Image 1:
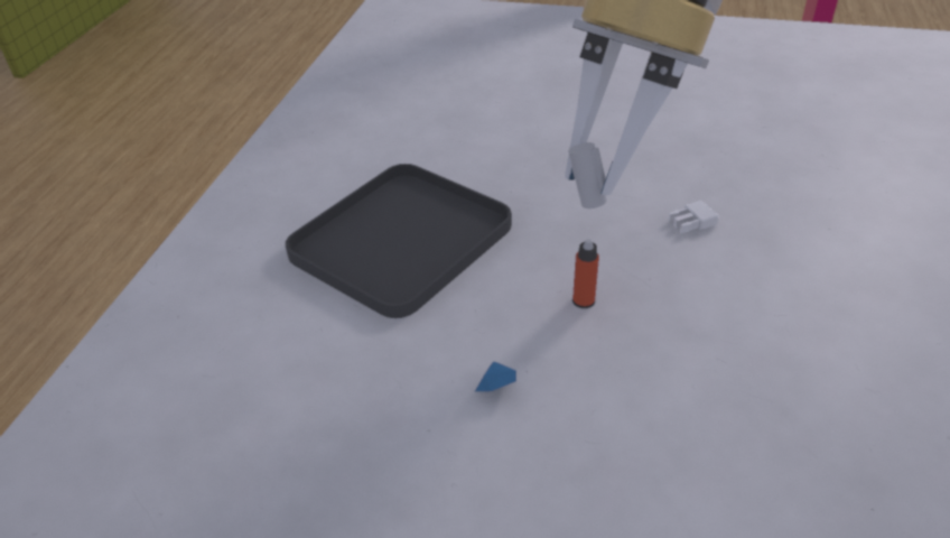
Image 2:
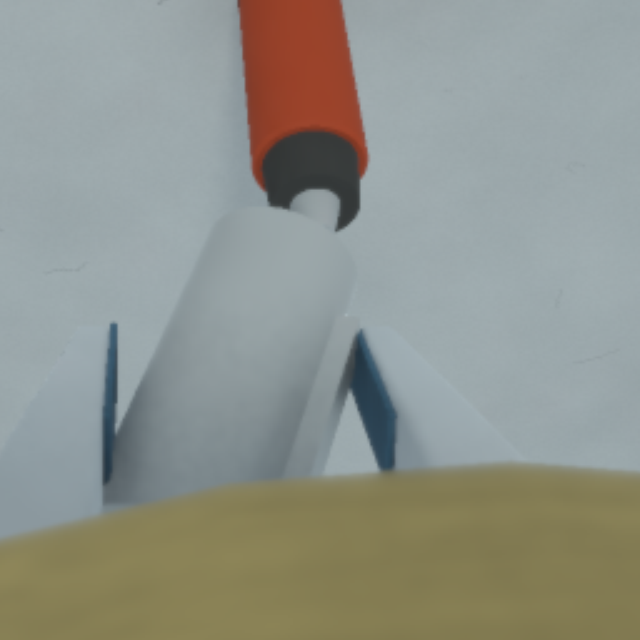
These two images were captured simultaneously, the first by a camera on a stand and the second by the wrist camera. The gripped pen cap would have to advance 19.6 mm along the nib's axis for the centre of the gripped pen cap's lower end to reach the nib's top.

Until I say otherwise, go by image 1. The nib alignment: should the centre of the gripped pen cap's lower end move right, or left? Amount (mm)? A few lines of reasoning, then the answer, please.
Leading end at x=594, y=202, nib at x=588, y=240
Gap along the axis ≈ 19.6 mm
Pushed straight on, it lands at x=592, y=225
Its miss has a component of 2.6 px right
Scale that way ≈ 1.44 px/mm
Offset = 2.6 / 1.44 = 1.8 mm
Final answer: Left, 1.8 mm
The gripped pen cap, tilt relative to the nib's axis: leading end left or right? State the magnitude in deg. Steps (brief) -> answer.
Leading end at x=594, y=202
30 mm back along its center line: x=585, y=163
If it were straight, that would be at x=597, y=166
The difference has a component of 12.7 px left
At about 1.5 px/mm, that's 12.7 / 1.5 = 8.5 mm
Its tail end leans asin(8.5 / 30) = 16° that way, so its leading end points right
Final answer: Right, 16°
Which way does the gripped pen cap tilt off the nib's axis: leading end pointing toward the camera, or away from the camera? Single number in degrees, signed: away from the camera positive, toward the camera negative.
-11
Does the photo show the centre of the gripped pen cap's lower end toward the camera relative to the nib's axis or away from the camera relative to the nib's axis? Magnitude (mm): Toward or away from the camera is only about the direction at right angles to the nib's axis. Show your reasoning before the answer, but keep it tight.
Image 1: leading end at x=594, y=202, nib at x=588, y=240
Image 2: leading end at x=280, y=263, nib at x=318, y=234
Let g be the gap along the axis, d the offset away from image 1's camera, and s the offset to the right in image 1
s ≈ 1.8 mm
In image 1 it looks 26.4 mm out along the axis: 0.78 g + 0.63 d = 26.4
In image 2 it looks 2.8 mm out along the axis: 0.73 g - 0.63 d - 0.25 s = 2.8
Solving: g = 19.6 mm, d = 17.6 mm
Final answer: Away, 17.6 mm
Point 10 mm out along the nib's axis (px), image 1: x=589, y=229
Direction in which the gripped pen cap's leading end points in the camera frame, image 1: [0.28, 0.85, 0.44]
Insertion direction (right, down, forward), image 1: [0.03, 0.75, 0.66]
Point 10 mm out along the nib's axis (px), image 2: x=325, y=290
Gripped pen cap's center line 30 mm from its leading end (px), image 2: x=200, y=469
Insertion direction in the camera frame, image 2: [0.00, -0.69, 0.72]
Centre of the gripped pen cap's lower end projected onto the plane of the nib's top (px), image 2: x=269, y=148
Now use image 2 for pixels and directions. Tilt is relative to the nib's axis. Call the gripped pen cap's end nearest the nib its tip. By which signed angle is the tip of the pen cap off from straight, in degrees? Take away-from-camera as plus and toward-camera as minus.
+4°
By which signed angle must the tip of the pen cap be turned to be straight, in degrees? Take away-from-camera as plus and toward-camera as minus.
-4°
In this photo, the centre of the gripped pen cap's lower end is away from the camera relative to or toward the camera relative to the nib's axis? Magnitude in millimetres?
Toward, 17.1 mm
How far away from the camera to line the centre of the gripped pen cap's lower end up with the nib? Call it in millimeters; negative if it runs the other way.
17.1
